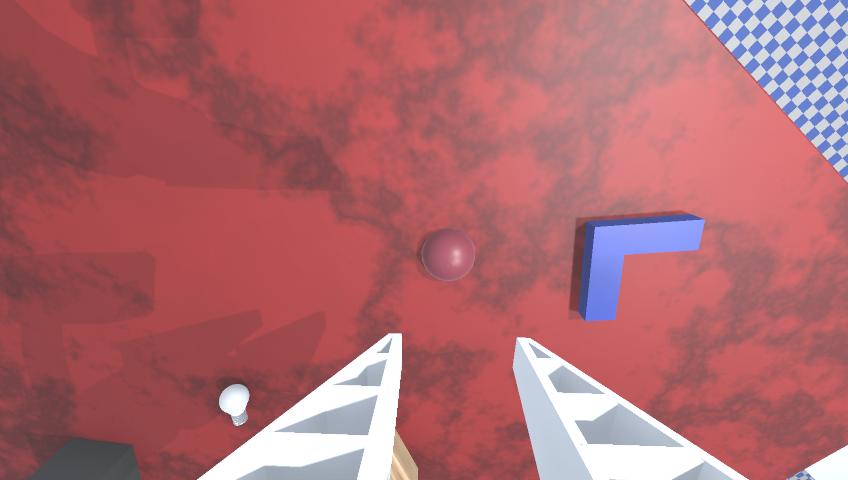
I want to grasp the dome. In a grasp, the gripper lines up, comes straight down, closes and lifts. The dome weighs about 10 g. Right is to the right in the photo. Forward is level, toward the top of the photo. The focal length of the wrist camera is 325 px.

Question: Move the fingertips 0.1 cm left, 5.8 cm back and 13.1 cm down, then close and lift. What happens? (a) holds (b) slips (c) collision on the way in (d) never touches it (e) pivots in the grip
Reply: d
